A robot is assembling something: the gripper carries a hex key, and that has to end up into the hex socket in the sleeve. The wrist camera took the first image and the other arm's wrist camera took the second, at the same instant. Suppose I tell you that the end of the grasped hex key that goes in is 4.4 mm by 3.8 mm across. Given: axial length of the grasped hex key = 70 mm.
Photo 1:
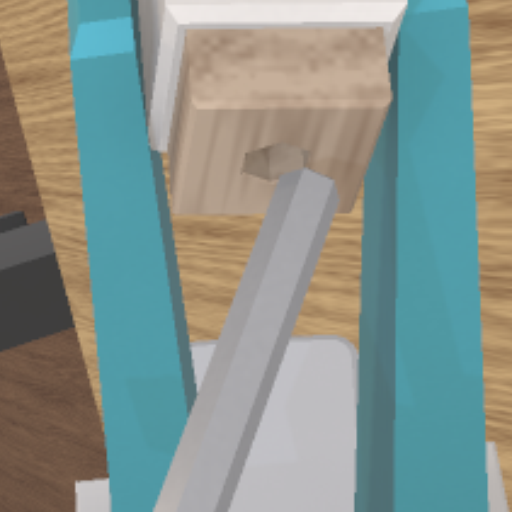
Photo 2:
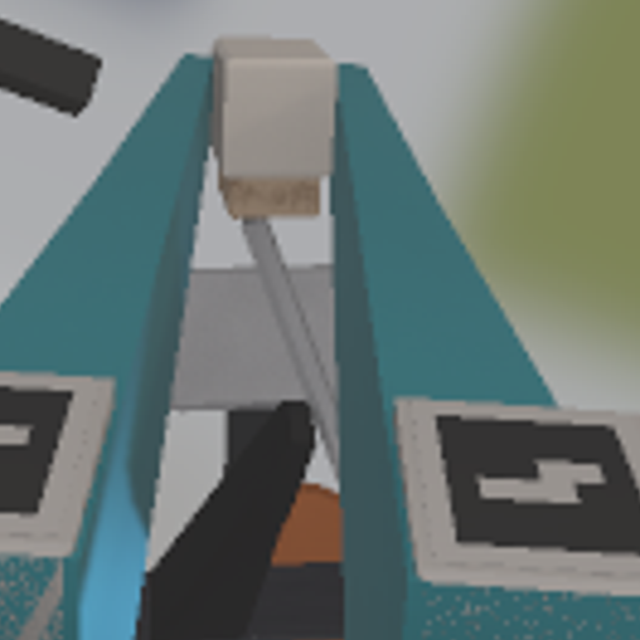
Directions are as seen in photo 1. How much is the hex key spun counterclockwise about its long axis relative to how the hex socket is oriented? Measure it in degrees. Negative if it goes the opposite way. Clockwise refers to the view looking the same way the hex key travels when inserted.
21

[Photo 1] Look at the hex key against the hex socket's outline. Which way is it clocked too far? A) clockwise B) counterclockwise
B

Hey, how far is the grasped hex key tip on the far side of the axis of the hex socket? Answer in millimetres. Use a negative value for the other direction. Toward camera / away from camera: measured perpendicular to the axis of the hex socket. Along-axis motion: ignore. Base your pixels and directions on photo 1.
-1.1

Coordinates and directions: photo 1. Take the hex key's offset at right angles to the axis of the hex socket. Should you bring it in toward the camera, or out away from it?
Out away from it

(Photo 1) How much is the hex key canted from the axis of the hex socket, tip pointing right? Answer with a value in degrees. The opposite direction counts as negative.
21

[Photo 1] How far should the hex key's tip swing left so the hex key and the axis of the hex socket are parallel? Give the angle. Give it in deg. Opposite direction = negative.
21
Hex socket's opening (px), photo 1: (276, 163)
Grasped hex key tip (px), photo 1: (311, 184)
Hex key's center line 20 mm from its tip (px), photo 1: (220, 432)
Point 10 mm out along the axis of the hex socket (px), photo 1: (288, 288)
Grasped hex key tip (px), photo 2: (252, 217)
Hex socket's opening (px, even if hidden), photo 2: (267, 203)
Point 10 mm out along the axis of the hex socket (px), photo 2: (264, 267)
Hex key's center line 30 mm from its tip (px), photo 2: (317, 389)
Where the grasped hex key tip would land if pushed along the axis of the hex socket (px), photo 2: (253, 200)
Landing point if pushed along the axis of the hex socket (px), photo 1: (307, 151)

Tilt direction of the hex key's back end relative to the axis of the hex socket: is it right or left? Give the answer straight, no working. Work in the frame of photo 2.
Right

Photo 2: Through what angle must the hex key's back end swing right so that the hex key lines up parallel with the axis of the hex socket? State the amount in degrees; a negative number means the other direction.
-22

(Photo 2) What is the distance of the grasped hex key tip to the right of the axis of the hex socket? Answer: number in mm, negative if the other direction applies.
-2.2

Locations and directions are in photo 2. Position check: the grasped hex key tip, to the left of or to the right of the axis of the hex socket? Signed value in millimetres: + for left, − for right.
2.2

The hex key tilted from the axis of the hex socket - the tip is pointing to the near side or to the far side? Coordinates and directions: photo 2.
Near side

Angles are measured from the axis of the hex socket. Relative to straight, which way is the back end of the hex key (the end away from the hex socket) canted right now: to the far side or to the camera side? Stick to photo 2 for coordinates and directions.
Far side
